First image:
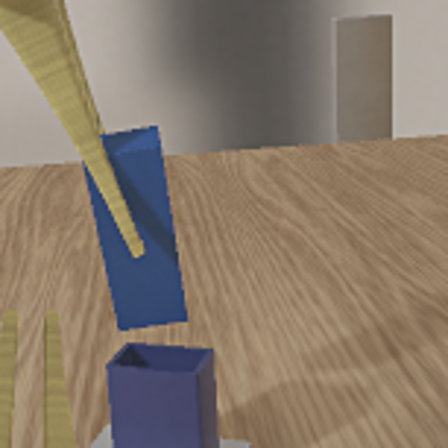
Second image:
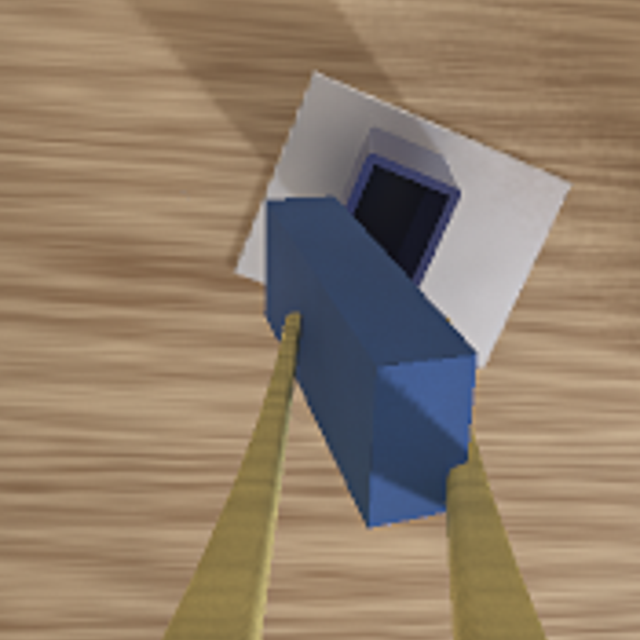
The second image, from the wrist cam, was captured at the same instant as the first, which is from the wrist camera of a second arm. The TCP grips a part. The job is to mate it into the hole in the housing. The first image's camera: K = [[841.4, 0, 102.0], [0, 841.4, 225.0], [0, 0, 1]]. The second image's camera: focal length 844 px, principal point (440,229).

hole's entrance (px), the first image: (160,357)
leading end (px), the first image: (152,314)
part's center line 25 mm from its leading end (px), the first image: (142,263)
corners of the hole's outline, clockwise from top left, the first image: (130,344), (207,350), (193,371), (112,364)
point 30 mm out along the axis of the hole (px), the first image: (155,282)
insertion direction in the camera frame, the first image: [0.08, 0.97, 0.25]
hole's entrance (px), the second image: (386,239)
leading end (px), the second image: (298,254)
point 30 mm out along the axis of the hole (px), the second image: (387,276)
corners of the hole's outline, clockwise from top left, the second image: (374,164), (450,196), (398,311), (324,281)
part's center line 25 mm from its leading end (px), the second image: (327,298)
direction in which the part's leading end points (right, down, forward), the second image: [-0.38, -0.33, 0.86]
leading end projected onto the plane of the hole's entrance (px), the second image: (302,243)
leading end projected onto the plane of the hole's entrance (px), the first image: (153,337)
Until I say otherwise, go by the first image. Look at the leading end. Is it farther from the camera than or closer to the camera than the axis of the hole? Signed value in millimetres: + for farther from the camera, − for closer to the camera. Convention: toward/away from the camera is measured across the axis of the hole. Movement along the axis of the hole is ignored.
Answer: 20.0
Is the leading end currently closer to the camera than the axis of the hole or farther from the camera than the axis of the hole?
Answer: farther
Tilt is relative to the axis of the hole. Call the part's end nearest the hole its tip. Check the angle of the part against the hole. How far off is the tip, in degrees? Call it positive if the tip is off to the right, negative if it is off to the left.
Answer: +5°
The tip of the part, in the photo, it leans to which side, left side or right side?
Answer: right
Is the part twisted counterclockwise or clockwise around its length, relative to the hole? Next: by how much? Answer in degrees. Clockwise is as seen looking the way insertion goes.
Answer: 21° counterclockwise
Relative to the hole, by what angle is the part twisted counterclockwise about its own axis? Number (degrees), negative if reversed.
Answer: 21
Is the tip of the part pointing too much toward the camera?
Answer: No
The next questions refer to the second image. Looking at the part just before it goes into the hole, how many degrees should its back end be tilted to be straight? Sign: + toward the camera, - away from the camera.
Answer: +3°
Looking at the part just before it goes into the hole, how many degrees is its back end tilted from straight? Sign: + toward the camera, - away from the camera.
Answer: -3°
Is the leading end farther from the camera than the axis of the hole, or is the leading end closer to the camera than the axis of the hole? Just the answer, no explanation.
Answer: farther
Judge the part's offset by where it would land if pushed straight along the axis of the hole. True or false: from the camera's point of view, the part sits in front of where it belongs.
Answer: False
